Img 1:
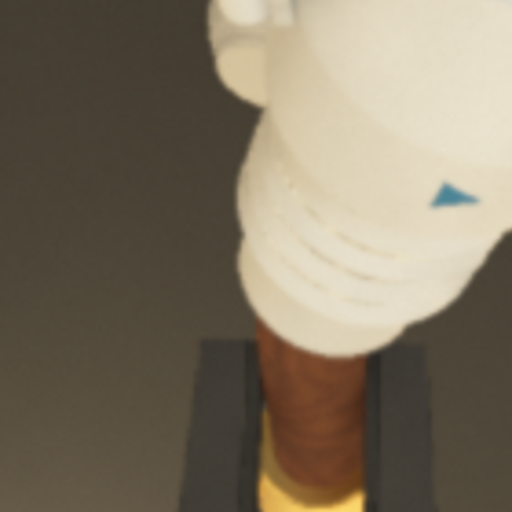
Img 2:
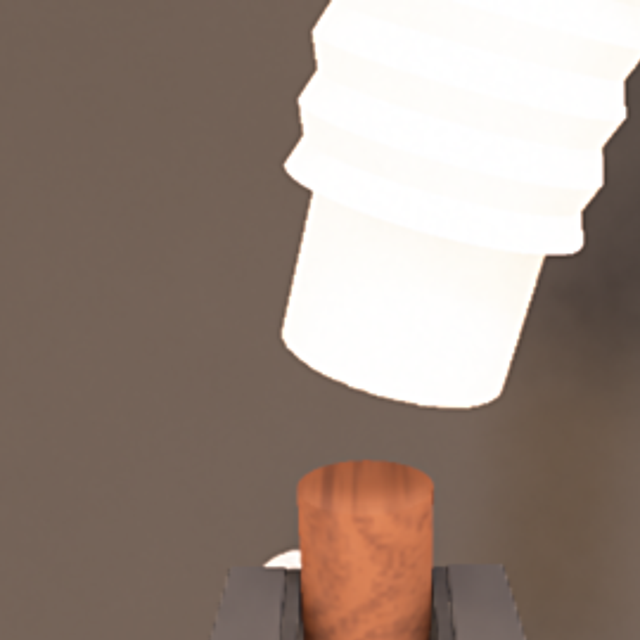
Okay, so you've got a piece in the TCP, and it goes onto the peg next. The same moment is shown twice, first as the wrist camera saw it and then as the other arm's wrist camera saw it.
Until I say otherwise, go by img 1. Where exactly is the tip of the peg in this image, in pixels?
(311, 322)
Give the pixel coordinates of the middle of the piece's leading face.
(331, 271)
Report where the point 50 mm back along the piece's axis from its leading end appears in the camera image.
(458, 33)
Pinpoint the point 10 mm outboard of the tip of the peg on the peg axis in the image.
(308, 285)
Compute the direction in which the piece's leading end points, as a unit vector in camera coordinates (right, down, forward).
[-0.33, 0.37, 0.87]
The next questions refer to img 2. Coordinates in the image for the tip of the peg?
(365, 486)
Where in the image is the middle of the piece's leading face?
(392, 361)
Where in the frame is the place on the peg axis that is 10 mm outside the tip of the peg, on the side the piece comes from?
(364, 392)
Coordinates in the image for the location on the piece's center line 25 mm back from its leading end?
(464, 91)
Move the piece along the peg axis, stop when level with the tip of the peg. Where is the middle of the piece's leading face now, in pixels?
(392, 483)
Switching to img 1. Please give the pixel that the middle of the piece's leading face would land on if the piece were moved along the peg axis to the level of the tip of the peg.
(333, 319)
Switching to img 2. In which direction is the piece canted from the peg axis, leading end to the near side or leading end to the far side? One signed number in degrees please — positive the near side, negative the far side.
-1
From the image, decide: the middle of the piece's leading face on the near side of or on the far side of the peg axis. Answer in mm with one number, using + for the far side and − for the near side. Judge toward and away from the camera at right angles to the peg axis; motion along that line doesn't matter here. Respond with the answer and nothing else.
+0.5
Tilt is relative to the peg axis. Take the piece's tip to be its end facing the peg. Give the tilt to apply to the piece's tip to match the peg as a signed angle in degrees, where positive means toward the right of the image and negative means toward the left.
+15°
